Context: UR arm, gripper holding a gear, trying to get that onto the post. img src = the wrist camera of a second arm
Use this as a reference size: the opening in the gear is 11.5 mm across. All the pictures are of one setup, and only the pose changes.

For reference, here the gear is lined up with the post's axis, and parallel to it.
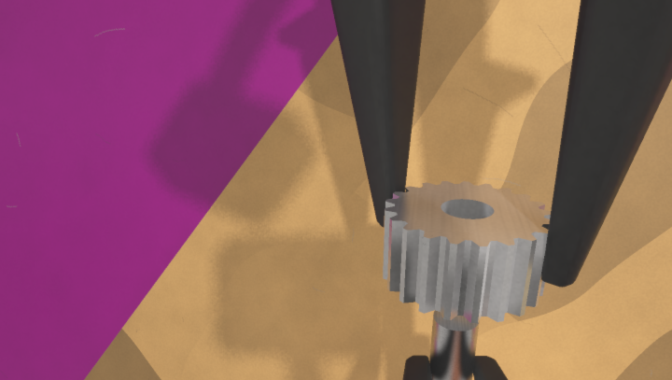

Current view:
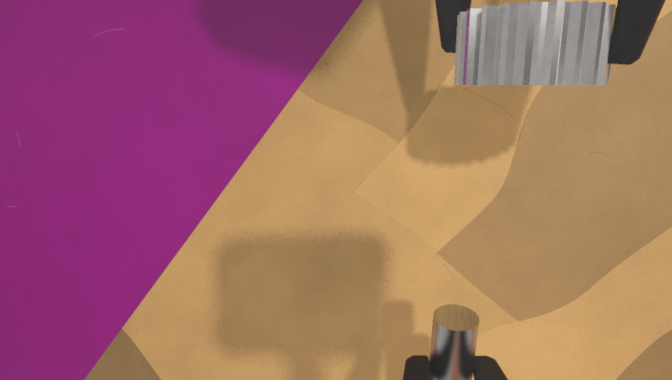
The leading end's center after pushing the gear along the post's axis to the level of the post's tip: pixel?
(502, 262)
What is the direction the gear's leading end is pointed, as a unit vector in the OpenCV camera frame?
[0.00, 0.97, 0.25]

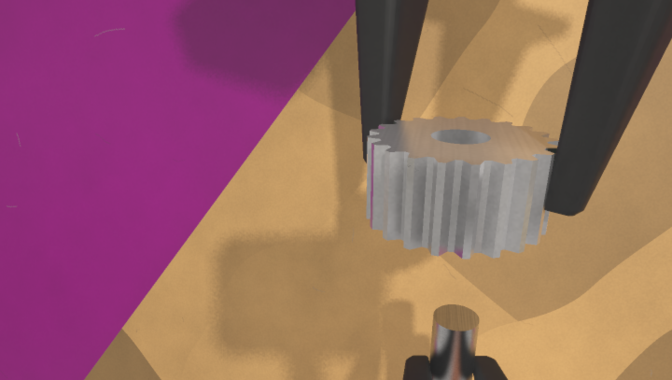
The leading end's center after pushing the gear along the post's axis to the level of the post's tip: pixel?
(442, 332)
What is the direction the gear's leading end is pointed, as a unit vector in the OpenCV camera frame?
[0.00, 0.92, 0.39]

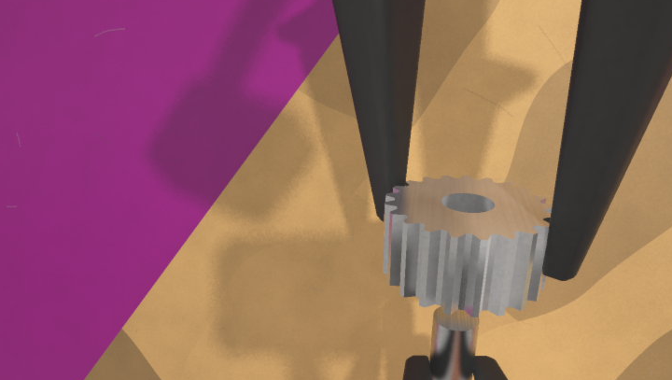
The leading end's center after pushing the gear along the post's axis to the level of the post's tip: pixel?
(456, 317)
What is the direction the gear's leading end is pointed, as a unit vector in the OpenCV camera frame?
[0.00, 0.92, 0.40]

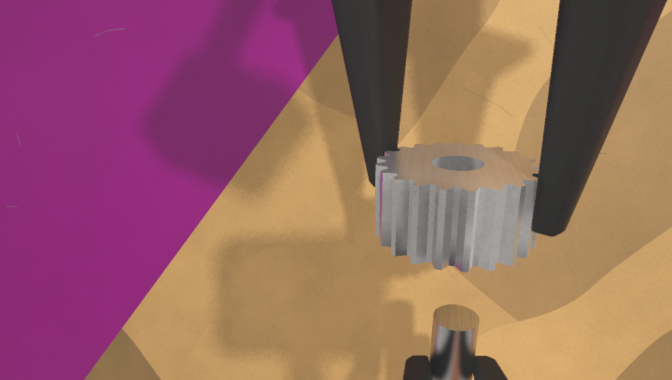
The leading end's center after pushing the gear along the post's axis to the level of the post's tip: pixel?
(445, 307)
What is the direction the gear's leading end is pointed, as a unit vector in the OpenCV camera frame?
[0.01, 0.92, 0.38]

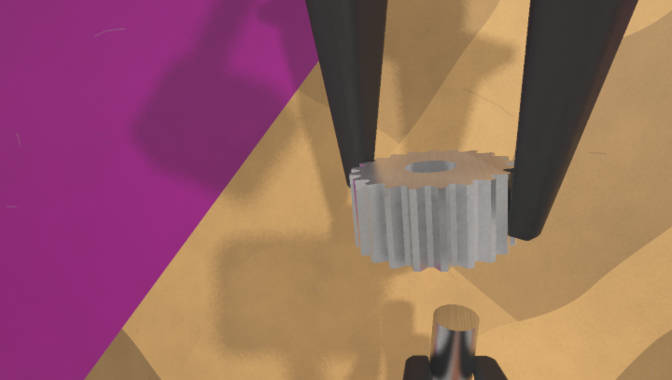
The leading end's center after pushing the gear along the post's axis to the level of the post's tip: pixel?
(428, 310)
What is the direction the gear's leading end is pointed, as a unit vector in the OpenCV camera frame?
[0.09, 0.95, 0.30]

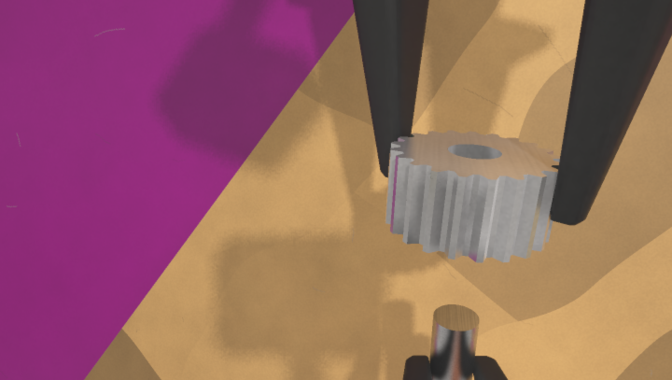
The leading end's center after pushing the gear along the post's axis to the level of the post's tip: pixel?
(455, 310)
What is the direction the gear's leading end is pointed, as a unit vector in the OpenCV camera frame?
[-0.03, 0.92, 0.40]

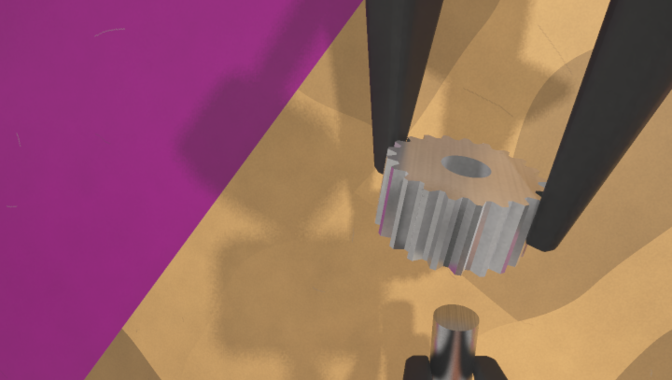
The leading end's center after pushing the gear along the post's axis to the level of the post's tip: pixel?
(442, 297)
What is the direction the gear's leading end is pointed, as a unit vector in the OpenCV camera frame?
[-0.13, 0.85, 0.50]
